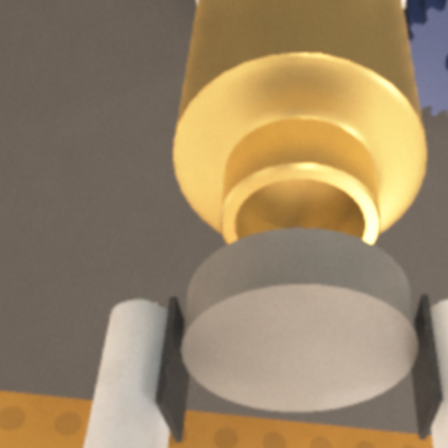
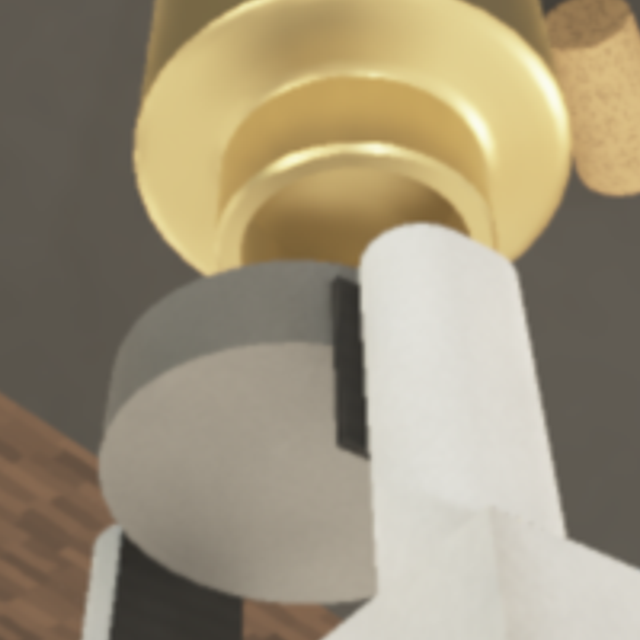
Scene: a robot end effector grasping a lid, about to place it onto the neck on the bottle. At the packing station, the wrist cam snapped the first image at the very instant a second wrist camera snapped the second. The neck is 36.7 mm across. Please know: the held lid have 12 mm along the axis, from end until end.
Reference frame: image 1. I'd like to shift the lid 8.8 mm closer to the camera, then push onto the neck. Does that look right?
Not yet. That move goes the wrong way. Move the lid 8.8 mm farther from the camera. Then push it straight on.
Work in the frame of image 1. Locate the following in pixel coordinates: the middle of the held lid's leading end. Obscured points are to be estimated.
(299, 306)
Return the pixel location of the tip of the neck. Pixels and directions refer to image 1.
(300, 229)
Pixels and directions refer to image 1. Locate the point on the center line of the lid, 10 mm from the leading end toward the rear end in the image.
(300, 350)
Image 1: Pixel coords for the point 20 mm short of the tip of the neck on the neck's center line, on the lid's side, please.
(300, 300)
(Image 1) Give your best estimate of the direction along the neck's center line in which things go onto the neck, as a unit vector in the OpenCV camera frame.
[-0.01, -0.86, 0.52]
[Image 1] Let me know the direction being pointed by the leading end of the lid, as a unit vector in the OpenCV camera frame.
[-0.02, -0.84, 0.54]
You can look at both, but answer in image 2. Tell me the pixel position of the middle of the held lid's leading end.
(298, 398)
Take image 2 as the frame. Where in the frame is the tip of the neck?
(355, 256)
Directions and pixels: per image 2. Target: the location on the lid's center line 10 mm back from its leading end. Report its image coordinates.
(298, 470)
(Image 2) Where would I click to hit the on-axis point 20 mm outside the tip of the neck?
(361, 374)
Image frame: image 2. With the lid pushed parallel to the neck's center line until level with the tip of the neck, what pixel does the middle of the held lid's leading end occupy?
(298, 229)
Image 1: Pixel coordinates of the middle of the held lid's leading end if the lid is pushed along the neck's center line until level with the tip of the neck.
(299, 201)
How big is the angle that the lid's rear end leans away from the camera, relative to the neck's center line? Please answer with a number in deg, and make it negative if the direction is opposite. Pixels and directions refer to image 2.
-1
